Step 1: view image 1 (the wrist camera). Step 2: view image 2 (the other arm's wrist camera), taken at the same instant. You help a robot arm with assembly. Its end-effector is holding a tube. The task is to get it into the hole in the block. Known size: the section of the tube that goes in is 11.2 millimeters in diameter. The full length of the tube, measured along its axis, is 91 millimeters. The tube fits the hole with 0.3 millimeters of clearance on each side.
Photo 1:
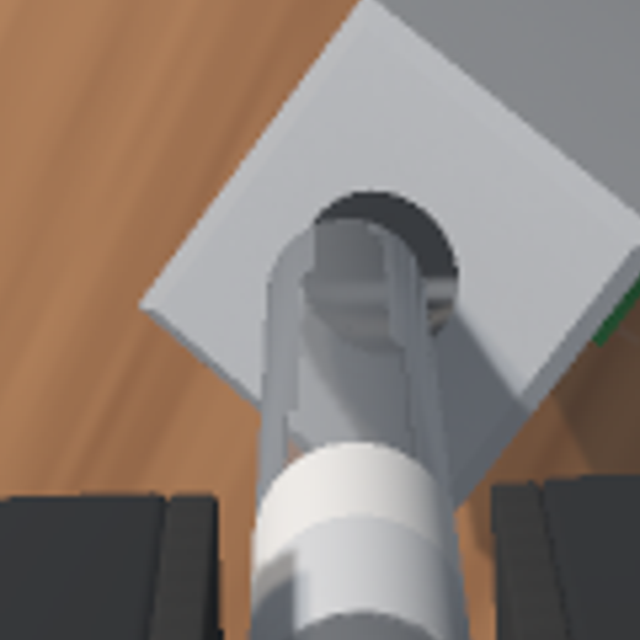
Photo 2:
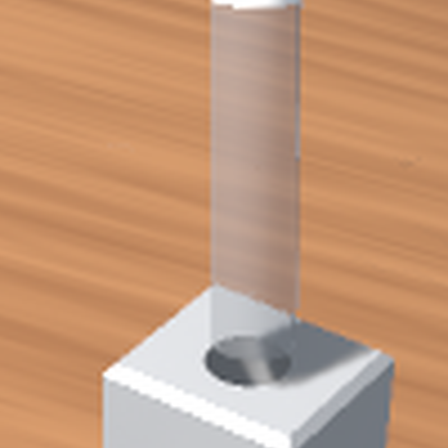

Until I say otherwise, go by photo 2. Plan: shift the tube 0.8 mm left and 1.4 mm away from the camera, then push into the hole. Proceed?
No. Tilt the tube's rear end 2° right and 18° towards the camera, pivoting on its leading end. Then make that move, and push it straight in.
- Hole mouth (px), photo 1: [378, 272]
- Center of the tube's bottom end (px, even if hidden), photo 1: [346, 293]
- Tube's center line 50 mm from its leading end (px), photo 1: [357, 578]
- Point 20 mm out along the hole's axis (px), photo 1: [288, 366]
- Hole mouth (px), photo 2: [247, 361]
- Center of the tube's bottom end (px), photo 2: [254, 349]
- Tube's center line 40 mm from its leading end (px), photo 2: [256, 41]
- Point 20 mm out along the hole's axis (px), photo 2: [253, 232]
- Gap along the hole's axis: 3.0 mm
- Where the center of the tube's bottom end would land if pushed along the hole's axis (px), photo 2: [253, 367]
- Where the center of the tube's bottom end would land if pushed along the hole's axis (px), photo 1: [358, 281]
